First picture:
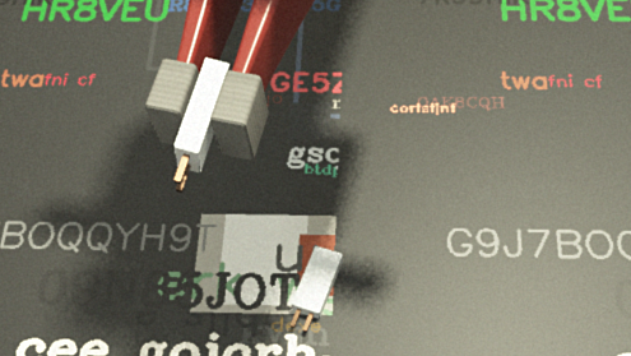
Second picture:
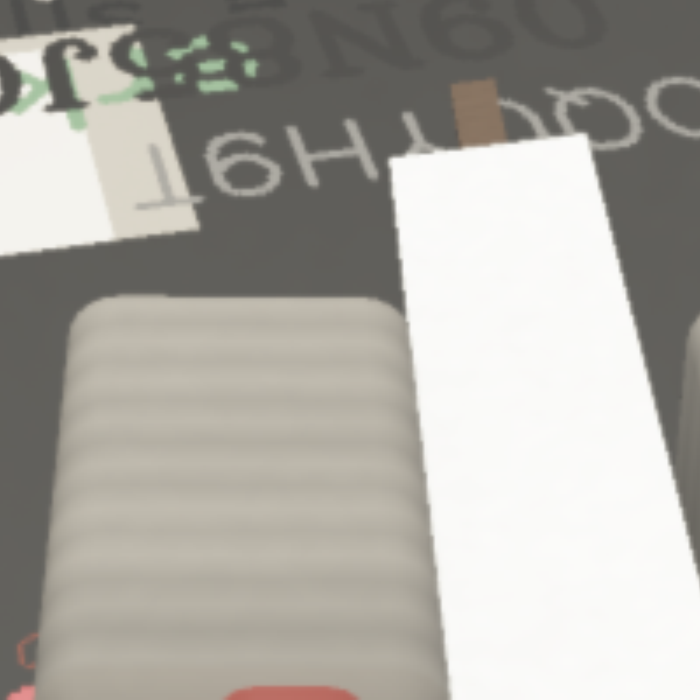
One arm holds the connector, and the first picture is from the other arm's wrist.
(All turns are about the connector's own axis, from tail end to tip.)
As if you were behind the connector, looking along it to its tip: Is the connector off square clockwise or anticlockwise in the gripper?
Anticlockwise
